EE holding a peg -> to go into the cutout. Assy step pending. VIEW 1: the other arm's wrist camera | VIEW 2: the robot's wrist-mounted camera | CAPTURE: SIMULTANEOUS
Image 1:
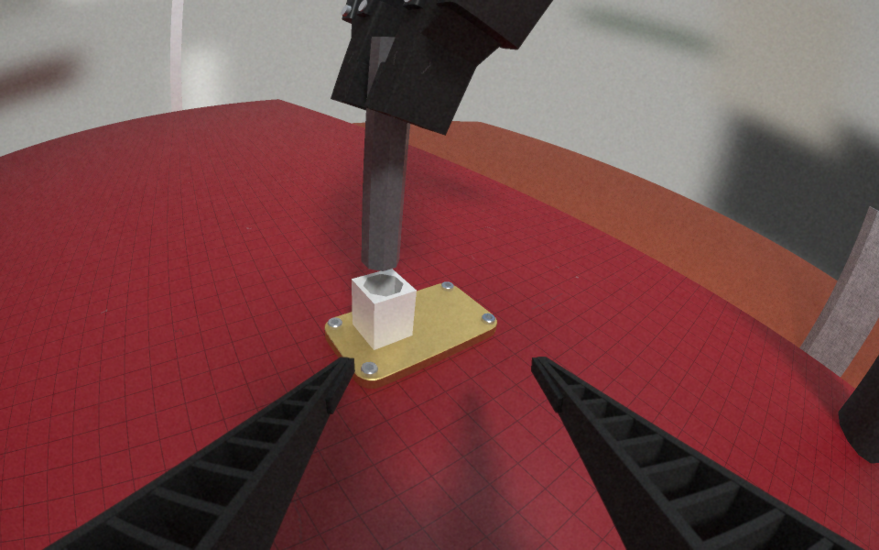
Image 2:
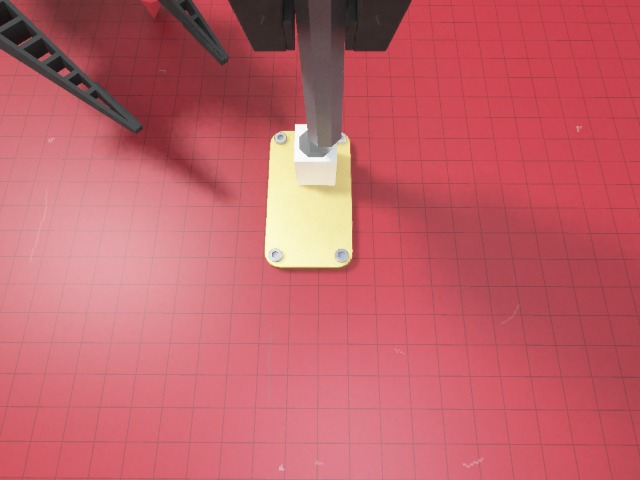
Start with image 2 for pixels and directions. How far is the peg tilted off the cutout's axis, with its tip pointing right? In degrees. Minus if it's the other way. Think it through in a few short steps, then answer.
Tip at (324, 132)
50 mm back along its center line: (321, 35)
If it were straight, that would be at (326, 38)
The difference has a component of 5.1 px left
At about 3.28 px/mm, that's 5.1 / 3.28 = 1.6 mm
Its top leans asin(1.6 / 50) = 2° that way, so its tip points right
So: 2

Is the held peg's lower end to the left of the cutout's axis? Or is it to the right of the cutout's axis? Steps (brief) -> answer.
Tip at (324, 132), cutout at (315, 142)
Gap along the axis ≈ 8.8 mm
Pushed straight in, it lands at (324, 144)
Its miss has a component of 8.8 px right
Scale that way ≈ 2.22 px/mm
Offset = 8.8 / 2.22 = 4.0 mm
So: right

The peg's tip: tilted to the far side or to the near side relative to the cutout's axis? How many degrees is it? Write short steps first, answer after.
If it were straight, the peg would be seen about 34° from end-on
It's seen about 35° from end-on
Its top leans 35 - 34 = 1° to the far side, so its tip points to the near side
So: near side, 1 degree
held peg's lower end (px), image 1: (380, 260)
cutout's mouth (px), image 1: (383, 284)
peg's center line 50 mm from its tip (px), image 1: (387, 134)
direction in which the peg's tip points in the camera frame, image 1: [-0.11, 0.84, 0.53]
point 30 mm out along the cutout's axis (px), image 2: (314, 99)
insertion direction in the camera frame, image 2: [0.00, 0.31, 0.95]
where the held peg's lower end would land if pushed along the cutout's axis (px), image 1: (379, 279)

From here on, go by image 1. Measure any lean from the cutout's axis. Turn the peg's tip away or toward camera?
toward

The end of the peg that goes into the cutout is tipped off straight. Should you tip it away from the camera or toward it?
toward
